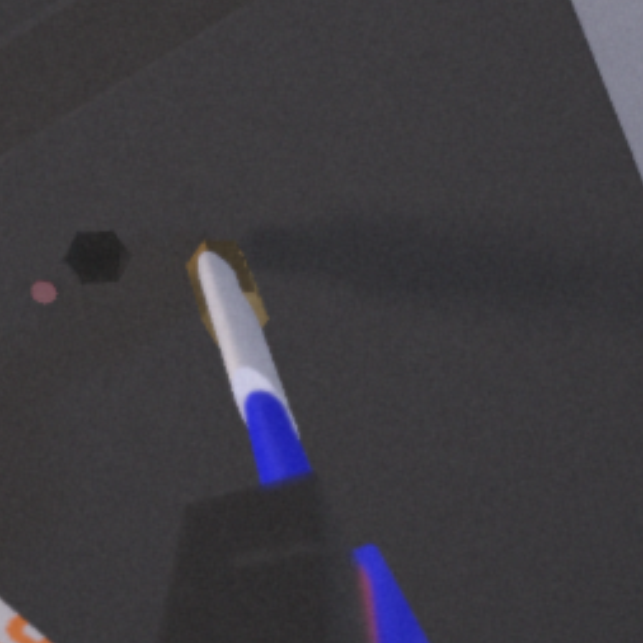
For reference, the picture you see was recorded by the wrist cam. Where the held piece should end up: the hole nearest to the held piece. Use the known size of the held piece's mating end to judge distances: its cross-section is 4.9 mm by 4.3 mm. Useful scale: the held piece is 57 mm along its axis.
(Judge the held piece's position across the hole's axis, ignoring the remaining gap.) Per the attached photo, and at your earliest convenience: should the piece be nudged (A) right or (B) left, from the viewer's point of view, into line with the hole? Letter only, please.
B
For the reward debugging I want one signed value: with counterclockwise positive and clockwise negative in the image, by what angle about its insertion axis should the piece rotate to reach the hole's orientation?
7°
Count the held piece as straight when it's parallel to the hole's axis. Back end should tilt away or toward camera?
away
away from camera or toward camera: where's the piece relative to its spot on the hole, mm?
toward camera, 2 mm
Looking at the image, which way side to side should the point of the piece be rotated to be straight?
Right
